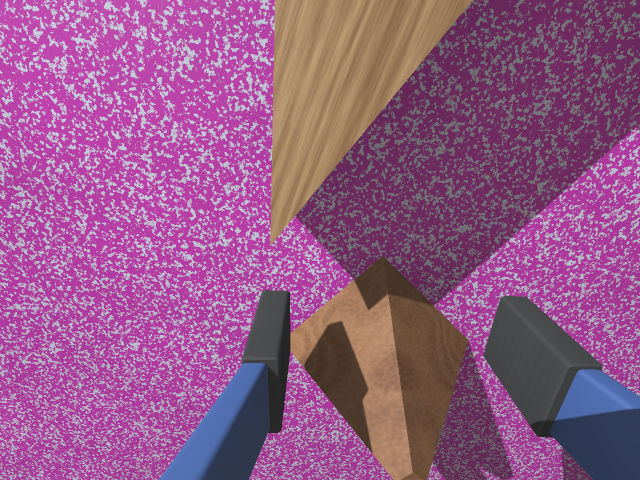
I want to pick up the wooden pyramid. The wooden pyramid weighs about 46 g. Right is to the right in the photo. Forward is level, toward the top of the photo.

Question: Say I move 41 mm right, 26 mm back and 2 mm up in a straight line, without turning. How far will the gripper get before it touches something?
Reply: About 21 mm
